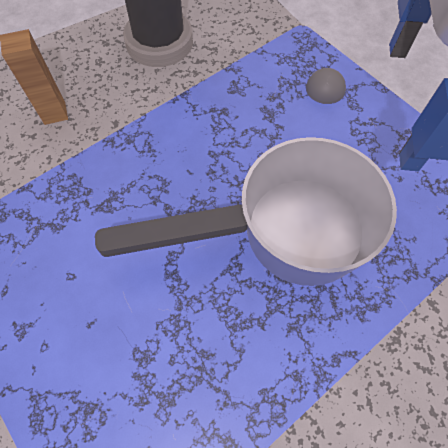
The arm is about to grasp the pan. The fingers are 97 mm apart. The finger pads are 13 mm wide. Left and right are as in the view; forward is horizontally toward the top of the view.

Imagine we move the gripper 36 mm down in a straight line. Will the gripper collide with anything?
No
